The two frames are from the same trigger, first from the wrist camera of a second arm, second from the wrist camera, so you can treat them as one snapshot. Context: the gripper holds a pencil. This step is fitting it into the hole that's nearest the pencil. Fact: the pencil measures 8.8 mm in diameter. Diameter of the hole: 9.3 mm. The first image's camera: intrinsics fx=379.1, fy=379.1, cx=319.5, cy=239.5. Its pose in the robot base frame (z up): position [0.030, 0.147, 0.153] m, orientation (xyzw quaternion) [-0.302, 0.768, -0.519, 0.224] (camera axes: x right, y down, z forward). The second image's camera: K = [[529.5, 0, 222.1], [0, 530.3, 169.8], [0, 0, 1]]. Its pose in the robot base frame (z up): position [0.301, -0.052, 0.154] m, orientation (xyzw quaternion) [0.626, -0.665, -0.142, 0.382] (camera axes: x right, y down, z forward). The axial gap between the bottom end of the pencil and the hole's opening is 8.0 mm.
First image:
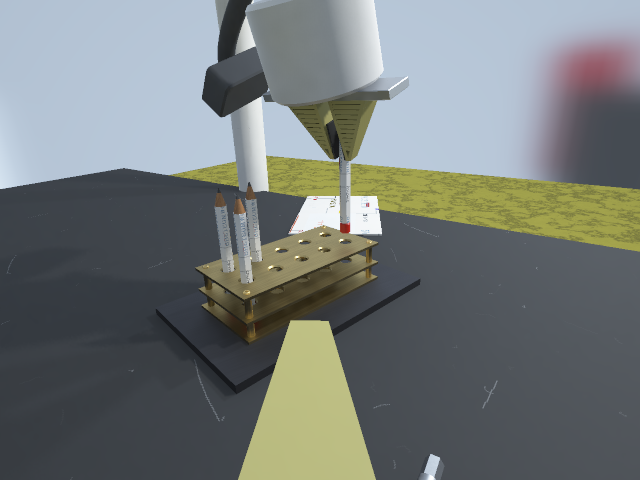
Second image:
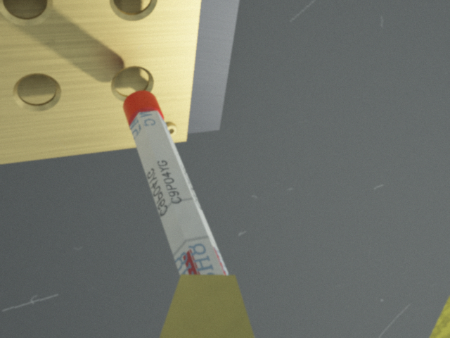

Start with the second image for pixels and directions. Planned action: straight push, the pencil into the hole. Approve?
Yes. It's lined up and straight, so guide it straight in.
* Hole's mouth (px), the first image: (345, 241)
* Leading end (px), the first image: (345, 232)
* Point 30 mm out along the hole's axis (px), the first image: (345, 206)
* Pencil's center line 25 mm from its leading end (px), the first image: (345, 202)
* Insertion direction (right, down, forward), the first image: [0.03, 0.93, 0.36]
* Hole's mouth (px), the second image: (132, 84)
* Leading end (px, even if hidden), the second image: (139, 102)
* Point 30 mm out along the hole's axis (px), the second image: (161, 159)
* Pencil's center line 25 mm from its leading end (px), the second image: (164, 168)
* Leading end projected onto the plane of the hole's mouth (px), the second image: (132, 85)
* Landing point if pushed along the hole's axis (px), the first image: (345, 241)

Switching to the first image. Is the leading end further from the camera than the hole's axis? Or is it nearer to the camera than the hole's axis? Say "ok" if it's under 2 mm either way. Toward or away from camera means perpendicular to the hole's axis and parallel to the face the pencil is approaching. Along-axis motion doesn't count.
ok
